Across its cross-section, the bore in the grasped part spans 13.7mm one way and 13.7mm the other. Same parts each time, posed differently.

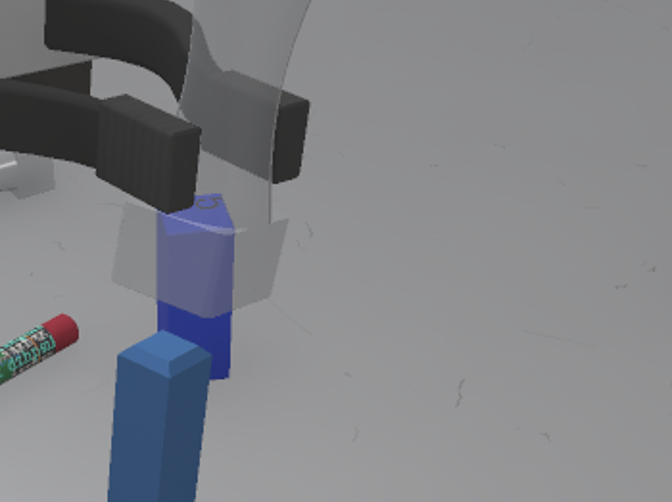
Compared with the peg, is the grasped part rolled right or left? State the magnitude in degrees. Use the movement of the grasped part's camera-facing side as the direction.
3° right
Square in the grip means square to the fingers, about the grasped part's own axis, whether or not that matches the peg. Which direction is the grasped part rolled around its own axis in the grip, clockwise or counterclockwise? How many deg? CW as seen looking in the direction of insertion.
15° counterclockwise
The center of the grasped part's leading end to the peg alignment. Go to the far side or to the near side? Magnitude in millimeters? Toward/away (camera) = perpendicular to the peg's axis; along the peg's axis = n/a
2 mm to the far side
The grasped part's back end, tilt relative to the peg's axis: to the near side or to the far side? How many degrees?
8° to the far side
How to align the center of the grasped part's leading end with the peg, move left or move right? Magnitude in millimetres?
4 mm left

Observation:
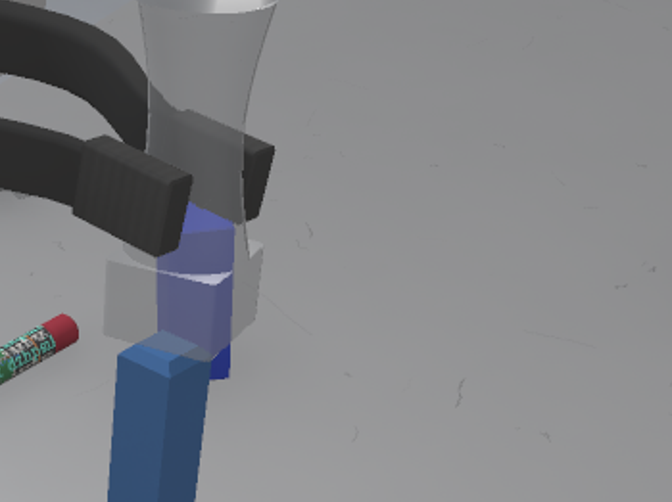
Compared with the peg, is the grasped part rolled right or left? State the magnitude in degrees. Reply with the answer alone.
13° right
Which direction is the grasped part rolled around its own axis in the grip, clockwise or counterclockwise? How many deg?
13° counterclockwise
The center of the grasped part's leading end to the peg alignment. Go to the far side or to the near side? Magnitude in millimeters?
0 mm
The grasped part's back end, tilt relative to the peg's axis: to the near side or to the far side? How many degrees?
2° to the far side
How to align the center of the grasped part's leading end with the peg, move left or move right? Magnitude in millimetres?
2 mm left

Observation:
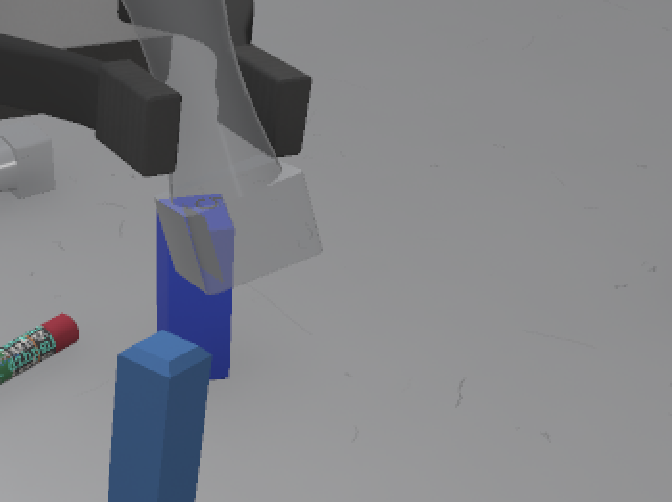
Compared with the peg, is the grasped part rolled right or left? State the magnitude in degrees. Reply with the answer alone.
33° left
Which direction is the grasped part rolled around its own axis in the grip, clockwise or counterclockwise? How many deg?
11° clockwise
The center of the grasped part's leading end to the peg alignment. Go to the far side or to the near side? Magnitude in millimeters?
5 mm to the near side
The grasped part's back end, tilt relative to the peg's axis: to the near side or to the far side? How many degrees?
6° to the far side
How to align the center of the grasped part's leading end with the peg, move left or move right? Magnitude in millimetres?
13 mm left

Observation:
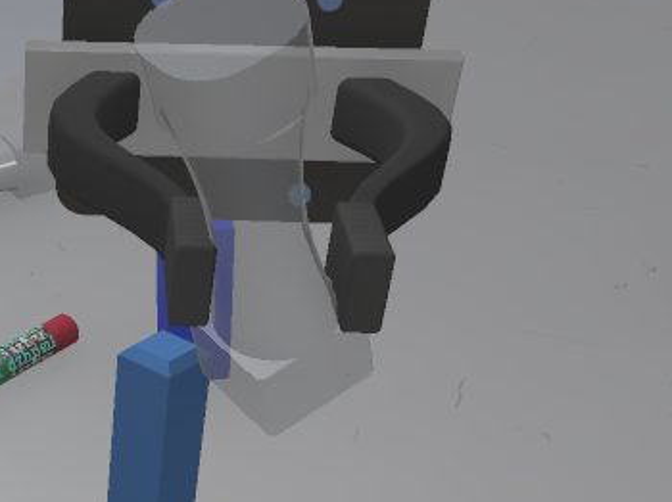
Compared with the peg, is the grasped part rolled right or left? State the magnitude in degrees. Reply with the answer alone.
18° left
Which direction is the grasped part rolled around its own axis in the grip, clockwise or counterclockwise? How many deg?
33° counterclockwise
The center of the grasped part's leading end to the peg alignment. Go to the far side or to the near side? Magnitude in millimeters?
15 mm to the far side
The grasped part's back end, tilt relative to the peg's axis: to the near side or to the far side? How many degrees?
20° to the near side
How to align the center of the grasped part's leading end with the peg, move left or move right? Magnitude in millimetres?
22 mm left

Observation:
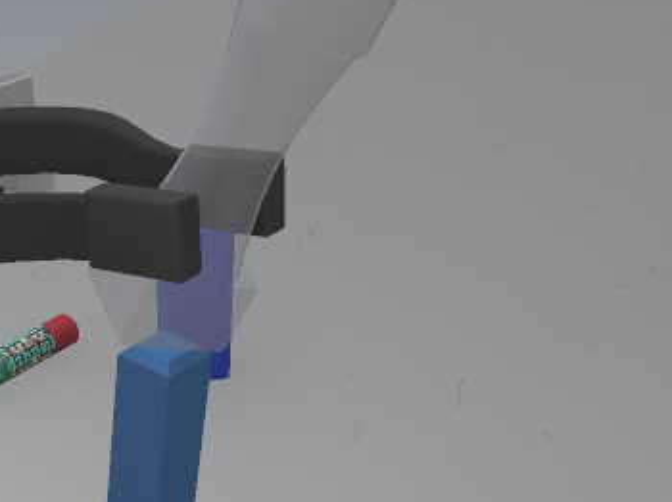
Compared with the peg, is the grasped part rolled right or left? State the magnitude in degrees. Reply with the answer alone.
28° left
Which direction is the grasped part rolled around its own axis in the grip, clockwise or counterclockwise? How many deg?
31° clockwise
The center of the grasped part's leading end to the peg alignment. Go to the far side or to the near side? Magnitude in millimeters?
1 mm to the near side
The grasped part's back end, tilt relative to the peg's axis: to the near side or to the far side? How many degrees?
6° to the near side
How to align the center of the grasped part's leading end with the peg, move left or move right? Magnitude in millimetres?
3 mm right

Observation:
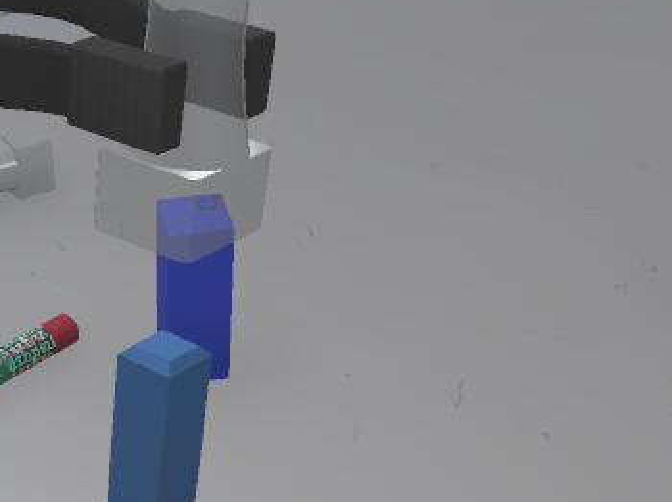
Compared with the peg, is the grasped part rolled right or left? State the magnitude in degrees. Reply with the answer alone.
0°
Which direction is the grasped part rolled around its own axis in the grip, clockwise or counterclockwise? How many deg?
0°
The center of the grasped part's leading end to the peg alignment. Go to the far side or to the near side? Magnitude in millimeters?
0 mm
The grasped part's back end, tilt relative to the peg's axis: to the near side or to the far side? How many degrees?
0°
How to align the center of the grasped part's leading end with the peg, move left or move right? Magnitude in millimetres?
0 mm
